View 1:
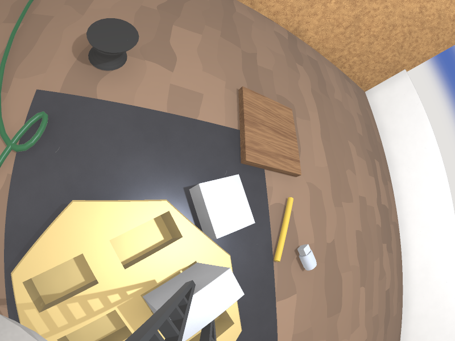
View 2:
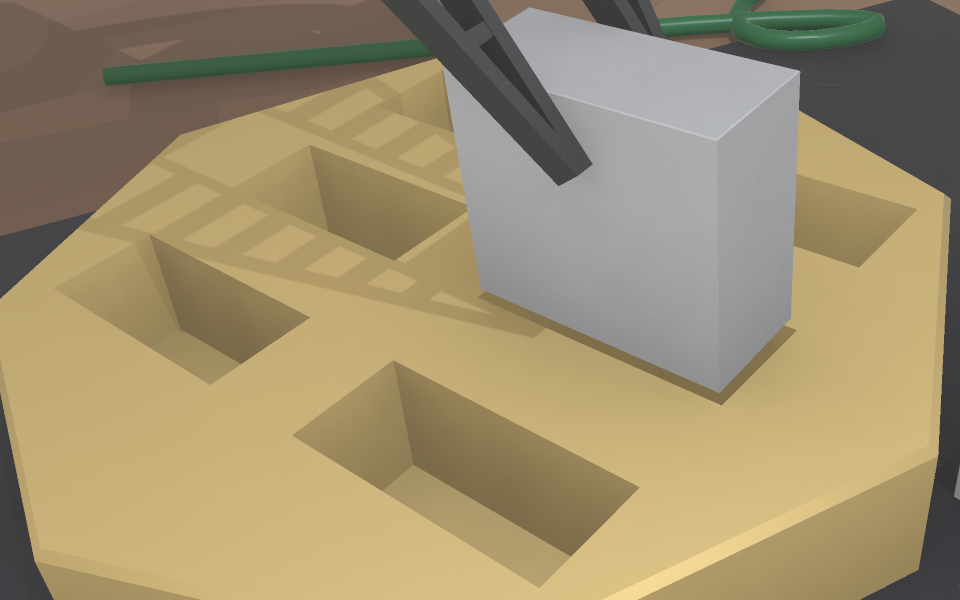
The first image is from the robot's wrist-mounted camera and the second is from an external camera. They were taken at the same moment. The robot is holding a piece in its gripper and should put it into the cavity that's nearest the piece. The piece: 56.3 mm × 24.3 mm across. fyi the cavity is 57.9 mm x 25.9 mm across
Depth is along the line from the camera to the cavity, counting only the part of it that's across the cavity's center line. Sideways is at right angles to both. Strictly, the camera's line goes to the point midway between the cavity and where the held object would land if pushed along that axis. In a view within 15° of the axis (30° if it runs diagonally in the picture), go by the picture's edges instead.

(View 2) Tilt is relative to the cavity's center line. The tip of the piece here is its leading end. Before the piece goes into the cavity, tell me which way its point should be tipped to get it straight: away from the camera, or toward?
Toward
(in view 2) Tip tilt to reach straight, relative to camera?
2° toward the camera.
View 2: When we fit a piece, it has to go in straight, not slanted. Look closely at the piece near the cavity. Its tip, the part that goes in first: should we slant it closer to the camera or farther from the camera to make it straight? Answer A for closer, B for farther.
A
